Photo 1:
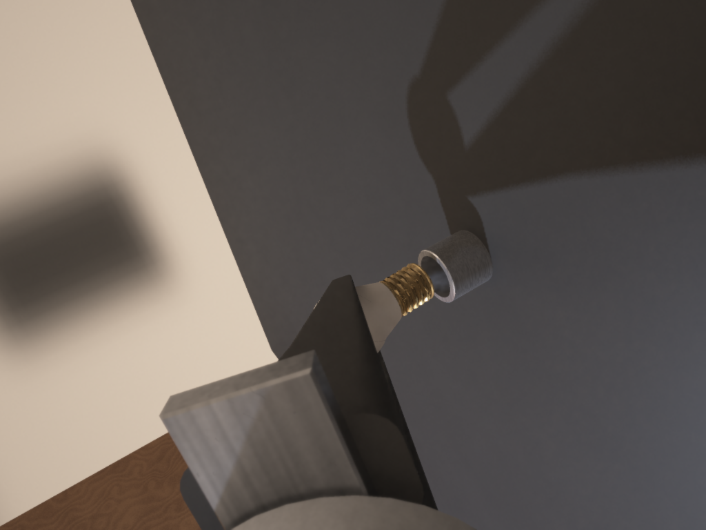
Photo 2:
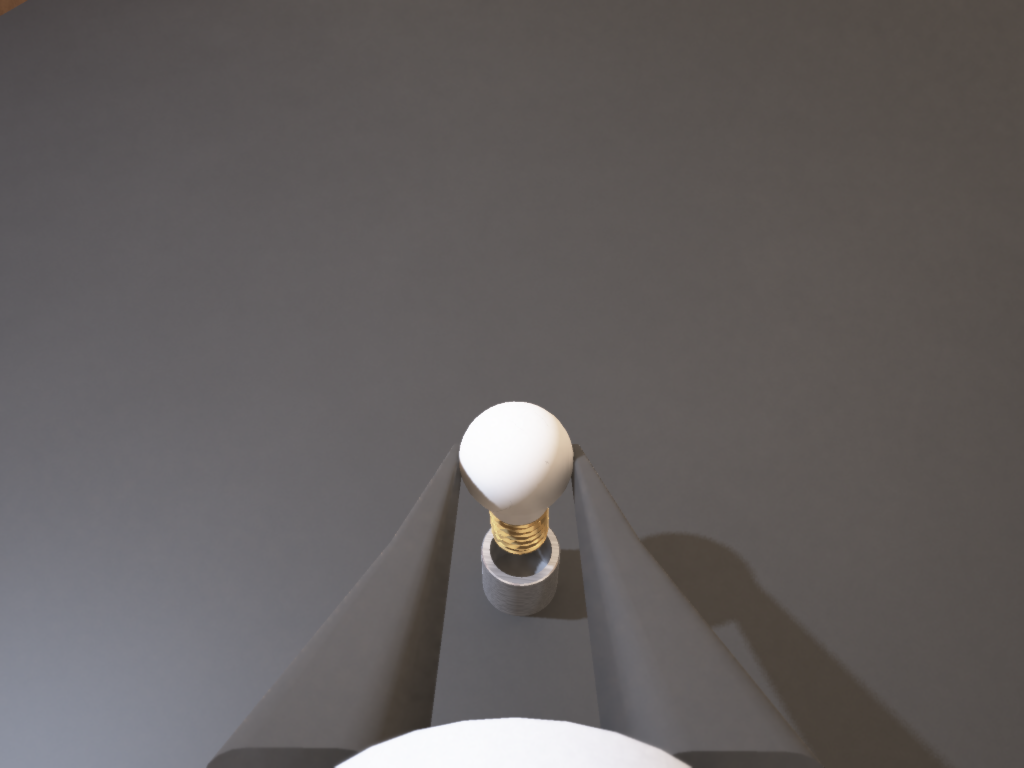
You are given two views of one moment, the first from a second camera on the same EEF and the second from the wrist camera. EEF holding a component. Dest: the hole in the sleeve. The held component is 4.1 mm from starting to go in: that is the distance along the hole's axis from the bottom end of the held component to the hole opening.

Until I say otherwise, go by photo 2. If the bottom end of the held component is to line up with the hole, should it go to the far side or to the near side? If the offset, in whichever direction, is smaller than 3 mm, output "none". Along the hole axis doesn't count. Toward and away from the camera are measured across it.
Near side
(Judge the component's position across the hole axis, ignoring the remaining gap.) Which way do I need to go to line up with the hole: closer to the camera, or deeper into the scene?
Closer to the camera.
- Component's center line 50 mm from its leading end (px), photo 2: (514, 424)
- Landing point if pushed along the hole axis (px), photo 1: (430, 275)
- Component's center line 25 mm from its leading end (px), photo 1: (371, 311)
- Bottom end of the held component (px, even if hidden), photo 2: (520, 530)
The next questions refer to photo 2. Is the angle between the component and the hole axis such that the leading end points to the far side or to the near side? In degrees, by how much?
Far side, 1°
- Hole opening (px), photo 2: (520, 549)
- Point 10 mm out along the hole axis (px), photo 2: (521, 530)
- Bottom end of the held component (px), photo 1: (422, 280)
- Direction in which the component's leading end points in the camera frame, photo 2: [0.04, 0.67, 0.74]
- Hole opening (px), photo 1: (435, 276)
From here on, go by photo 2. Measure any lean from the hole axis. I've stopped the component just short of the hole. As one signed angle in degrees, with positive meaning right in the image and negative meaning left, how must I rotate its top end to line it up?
2°
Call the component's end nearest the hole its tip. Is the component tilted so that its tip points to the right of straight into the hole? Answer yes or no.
yes
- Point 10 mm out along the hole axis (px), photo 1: (415, 288)
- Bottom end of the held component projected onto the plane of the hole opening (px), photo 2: (519, 537)
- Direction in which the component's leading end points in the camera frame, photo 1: [0.82, -0.47, 0.32]
